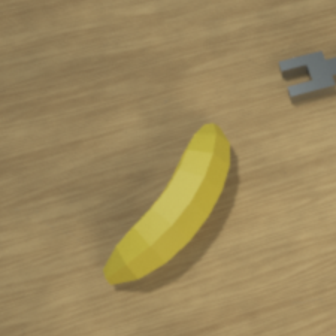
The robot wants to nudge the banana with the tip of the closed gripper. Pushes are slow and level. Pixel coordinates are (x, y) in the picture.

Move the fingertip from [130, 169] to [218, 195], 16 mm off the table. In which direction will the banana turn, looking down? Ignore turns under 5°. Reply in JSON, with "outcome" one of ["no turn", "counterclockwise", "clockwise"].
{"outcome": "clockwise"}
